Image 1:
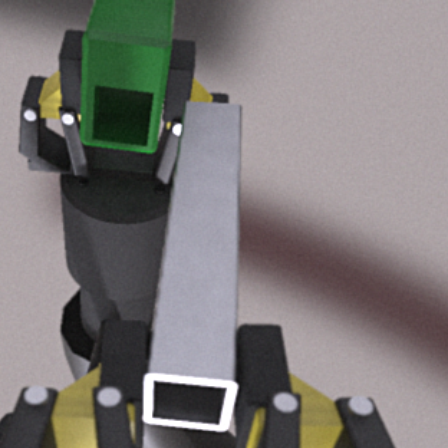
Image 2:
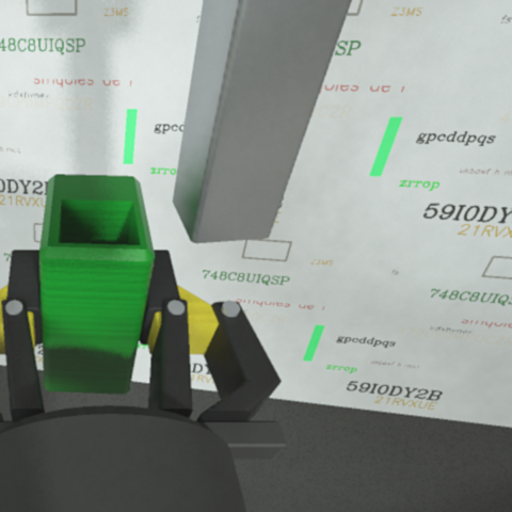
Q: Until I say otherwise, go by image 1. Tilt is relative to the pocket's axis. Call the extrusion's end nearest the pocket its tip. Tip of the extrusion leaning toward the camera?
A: Yes
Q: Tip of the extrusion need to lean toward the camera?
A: No
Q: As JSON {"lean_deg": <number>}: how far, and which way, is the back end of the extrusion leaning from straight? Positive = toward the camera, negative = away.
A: {"lean_deg": -1.7}
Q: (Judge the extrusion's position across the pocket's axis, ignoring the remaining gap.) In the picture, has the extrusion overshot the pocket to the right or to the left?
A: It has overshot to the right.
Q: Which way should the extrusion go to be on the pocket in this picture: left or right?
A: left
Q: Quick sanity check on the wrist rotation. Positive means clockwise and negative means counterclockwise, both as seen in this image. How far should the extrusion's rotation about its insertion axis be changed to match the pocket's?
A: 5.9°
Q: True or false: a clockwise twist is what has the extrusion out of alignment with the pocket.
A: False
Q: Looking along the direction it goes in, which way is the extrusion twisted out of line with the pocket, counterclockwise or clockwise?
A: It's twisted 5.9° counterclockwise out of line.
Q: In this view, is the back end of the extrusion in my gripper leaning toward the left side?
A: Yes
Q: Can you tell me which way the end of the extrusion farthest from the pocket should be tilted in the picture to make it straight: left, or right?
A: Right
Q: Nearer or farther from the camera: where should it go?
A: nearer
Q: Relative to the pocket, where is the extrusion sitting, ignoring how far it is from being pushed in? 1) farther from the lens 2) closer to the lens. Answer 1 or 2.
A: 1
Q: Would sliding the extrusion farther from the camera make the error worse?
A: Yes
